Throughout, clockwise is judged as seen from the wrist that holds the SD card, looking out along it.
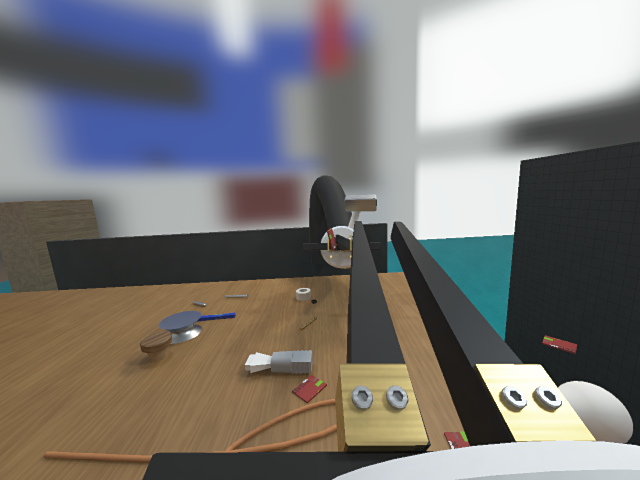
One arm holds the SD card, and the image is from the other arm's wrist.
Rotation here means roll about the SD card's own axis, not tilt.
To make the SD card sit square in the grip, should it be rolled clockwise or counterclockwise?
Counterclockwise
